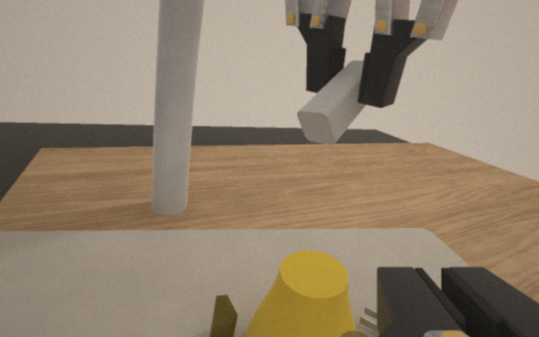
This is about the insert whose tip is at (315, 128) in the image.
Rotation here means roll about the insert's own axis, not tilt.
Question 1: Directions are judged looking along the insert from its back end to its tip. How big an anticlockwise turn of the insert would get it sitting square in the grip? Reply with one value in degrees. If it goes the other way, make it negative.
9

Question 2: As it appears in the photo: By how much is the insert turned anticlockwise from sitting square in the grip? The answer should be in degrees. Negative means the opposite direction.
9

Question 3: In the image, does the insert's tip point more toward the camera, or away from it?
toward
